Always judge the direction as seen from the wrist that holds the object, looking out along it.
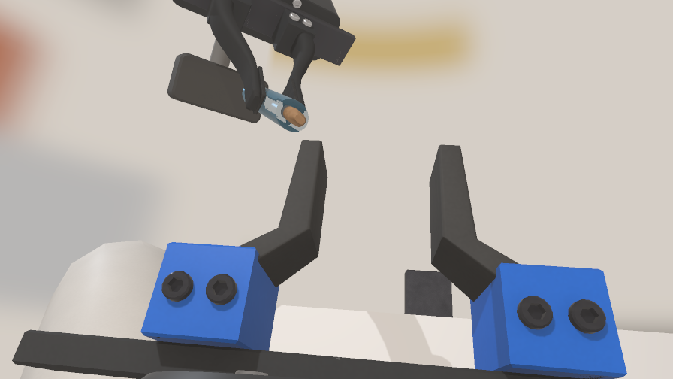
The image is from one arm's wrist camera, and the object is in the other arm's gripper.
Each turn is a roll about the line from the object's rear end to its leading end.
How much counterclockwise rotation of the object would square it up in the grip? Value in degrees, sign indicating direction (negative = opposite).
-21

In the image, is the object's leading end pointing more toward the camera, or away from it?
Toward
